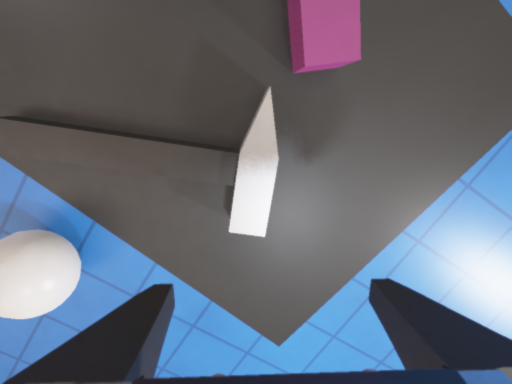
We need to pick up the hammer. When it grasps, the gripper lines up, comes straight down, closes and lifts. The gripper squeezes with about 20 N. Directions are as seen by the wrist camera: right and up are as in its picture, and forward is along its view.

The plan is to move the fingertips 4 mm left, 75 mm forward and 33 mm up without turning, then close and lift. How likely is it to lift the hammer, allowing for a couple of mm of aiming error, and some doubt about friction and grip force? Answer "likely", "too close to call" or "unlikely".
likely

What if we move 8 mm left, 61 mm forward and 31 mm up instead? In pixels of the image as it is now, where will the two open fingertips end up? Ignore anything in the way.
(188, 209) and (319, 207)

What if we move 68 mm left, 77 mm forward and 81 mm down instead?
(104, 376) and (225, 372)

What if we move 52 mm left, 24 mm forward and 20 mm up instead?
(81, 236) and (247, 232)

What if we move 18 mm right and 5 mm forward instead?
(219, 290) and (405, 285)

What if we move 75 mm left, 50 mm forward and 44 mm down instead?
(68, 341) and (208, 337)

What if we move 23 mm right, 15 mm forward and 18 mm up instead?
(232, 242) and (406, 239)
